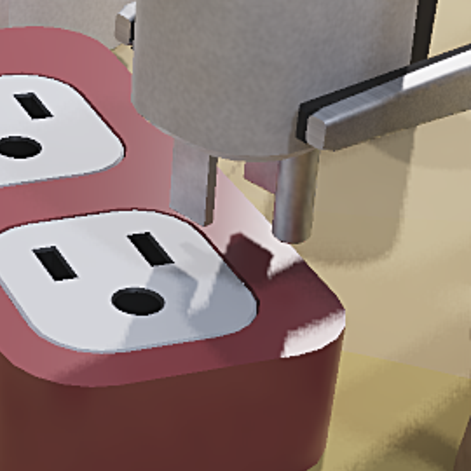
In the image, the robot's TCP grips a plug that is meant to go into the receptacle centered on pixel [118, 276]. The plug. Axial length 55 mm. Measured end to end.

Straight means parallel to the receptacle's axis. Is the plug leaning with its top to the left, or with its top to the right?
Top to the left
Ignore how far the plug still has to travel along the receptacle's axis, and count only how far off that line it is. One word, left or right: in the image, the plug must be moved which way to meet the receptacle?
left
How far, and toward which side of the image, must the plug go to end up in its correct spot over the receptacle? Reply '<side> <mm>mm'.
left 16.0mm
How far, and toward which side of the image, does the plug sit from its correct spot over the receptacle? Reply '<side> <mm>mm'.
right 16.0mm
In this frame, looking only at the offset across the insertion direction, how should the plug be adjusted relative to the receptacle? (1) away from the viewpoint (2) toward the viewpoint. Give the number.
2
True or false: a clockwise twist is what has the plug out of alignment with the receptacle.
False
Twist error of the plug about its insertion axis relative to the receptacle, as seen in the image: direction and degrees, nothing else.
counterclockwise 18°
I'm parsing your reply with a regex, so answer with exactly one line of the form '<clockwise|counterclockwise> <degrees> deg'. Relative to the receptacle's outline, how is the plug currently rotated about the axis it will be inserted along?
counterclockwise 18 deg
